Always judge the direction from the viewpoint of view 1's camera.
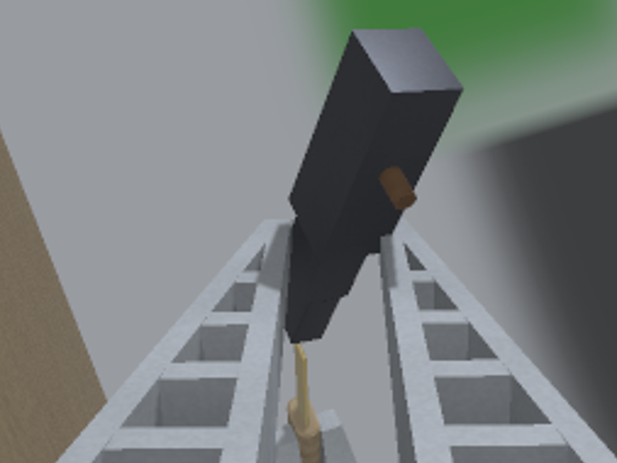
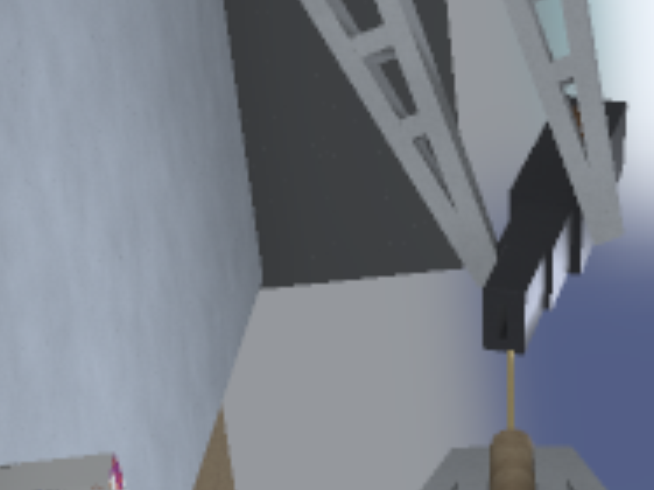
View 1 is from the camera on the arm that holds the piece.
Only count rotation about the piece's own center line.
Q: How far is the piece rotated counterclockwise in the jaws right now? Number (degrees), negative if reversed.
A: 23
